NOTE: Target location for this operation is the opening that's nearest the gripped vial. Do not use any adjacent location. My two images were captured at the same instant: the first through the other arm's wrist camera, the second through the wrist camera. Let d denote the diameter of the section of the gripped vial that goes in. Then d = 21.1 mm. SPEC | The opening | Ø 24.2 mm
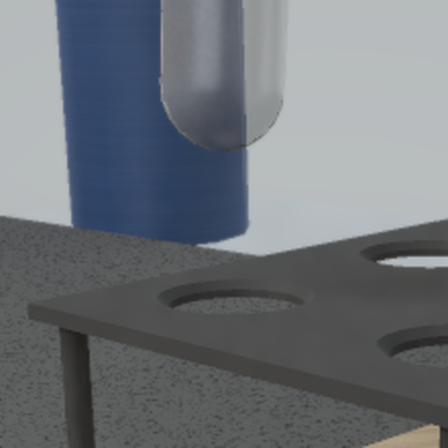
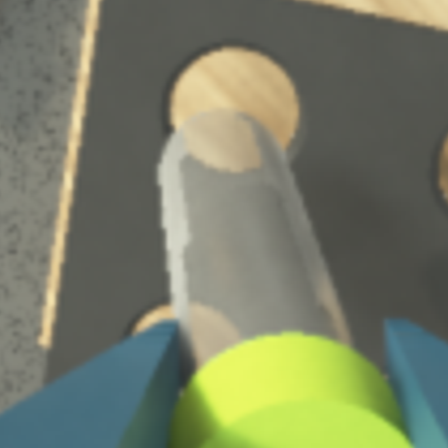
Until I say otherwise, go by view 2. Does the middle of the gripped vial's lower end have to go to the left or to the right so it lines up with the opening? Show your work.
Tip at [219, 154], opening at [234, 115]
Gap along the axis ≈ 25.4 mm
Pushed straight in, it lands at [225, 111]
Its miss has a component of 9.9 px to the left
Scale that way ≈ 5.3 px/mm
Offset = 9.9 / 5.3 = 1.9 mm
Answer: Right
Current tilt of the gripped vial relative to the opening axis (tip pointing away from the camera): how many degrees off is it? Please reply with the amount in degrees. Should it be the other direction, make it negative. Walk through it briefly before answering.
If it were straight, the gripped vial would be seen about 19° from end-on
It's seen about 18° from end-on
Its rear end leans 19 - 18 = 1° nearer to the camera, so its tip points further from the camera
Answer: 1
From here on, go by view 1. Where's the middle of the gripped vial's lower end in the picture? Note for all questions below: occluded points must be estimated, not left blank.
[221, 149]
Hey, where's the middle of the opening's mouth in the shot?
[235, 295]
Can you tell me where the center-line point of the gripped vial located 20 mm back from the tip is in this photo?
[224, 26]
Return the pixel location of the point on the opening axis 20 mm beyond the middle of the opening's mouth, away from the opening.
[232, 181]
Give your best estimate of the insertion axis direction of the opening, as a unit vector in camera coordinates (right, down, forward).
[0.01, 0.93, 0.37]
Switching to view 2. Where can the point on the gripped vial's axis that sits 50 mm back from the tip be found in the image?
[245, 267]
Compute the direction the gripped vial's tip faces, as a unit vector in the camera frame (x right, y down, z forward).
[-0.11, -0.43, 0.89]
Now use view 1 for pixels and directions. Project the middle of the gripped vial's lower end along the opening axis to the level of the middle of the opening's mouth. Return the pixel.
[226, 297]
